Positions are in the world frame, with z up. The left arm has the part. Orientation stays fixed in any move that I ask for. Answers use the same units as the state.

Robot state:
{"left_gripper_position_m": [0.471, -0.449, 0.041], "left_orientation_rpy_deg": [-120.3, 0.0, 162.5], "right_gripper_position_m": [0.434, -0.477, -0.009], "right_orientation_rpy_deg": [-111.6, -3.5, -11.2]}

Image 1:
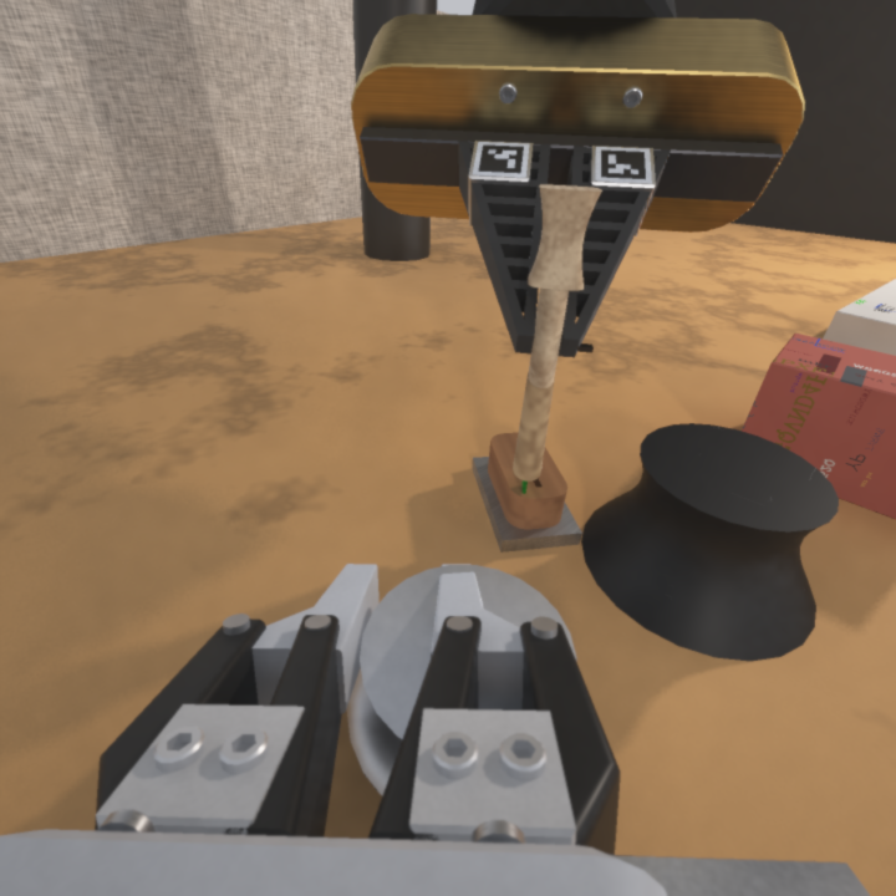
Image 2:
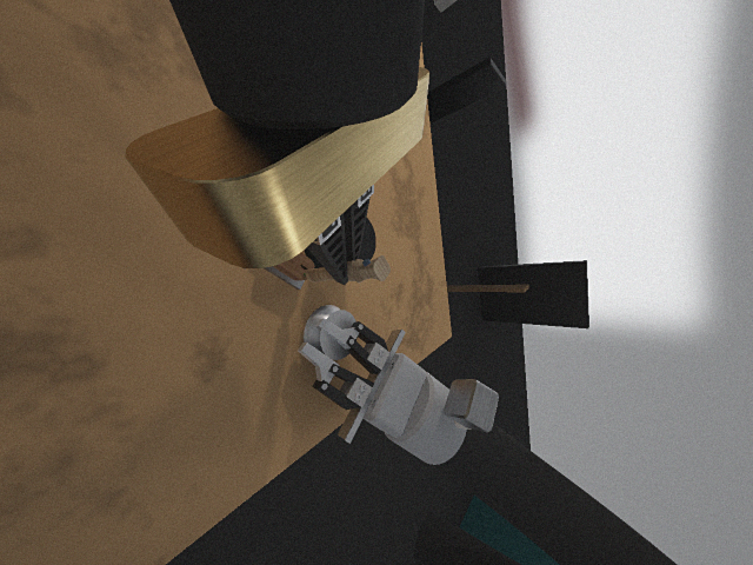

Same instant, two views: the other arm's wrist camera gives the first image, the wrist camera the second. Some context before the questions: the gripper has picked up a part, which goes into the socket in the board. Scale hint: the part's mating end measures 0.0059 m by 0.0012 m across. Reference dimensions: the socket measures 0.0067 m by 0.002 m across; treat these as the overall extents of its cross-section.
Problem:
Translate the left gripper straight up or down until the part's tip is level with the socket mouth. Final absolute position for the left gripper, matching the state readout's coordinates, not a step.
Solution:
[0.471, -0.449, 0.040]
